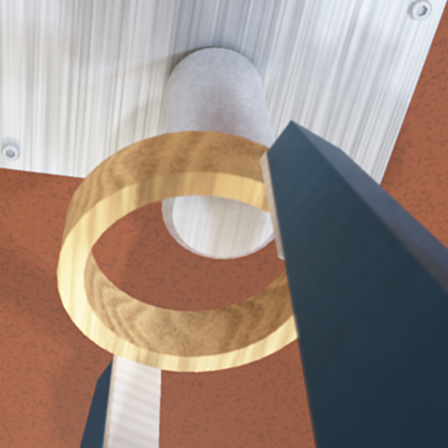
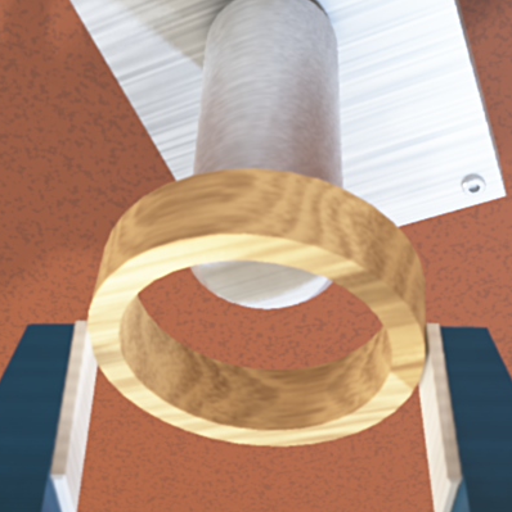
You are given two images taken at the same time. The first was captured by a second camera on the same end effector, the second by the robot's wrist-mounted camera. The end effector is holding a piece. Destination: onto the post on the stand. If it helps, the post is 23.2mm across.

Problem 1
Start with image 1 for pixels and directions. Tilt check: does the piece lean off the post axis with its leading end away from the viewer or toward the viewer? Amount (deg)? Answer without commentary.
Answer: toward, 5 degrees
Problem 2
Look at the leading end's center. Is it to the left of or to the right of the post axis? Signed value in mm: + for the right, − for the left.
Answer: -5.8
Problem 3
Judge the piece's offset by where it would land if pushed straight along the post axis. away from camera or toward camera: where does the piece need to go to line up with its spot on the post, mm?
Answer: away from camera, 3.9 mm
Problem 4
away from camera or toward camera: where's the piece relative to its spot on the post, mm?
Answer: toward camera, 3.9 mm
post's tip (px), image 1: (225, 214)
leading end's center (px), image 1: (193, 239)
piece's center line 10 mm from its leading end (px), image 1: (195, 282)
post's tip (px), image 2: (265, 261)
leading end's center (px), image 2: (262, 290)
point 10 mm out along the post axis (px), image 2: (263, 312)
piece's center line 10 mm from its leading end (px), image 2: (254, 351)
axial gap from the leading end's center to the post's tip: 12.9 mm
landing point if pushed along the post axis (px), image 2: (264, 224)
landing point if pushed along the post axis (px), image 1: (192, 197)
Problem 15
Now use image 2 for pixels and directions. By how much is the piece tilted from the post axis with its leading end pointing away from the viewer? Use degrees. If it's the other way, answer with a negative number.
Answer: -4
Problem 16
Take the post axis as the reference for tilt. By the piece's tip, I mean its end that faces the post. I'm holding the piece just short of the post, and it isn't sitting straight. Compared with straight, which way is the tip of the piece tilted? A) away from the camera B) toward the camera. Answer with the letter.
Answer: B
